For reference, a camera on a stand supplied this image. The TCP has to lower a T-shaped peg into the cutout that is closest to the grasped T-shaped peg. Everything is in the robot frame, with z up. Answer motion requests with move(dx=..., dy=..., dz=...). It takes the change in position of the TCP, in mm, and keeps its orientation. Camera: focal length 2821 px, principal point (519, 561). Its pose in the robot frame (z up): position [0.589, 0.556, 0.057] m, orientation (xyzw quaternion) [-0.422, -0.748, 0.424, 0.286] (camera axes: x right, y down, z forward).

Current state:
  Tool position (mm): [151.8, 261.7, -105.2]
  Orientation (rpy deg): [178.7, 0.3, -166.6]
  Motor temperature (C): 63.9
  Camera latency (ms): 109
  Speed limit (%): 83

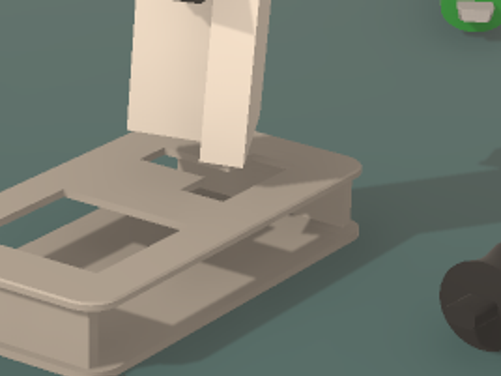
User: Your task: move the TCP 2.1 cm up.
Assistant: move(dx=0.0, dy=0.0, dz=21.0)
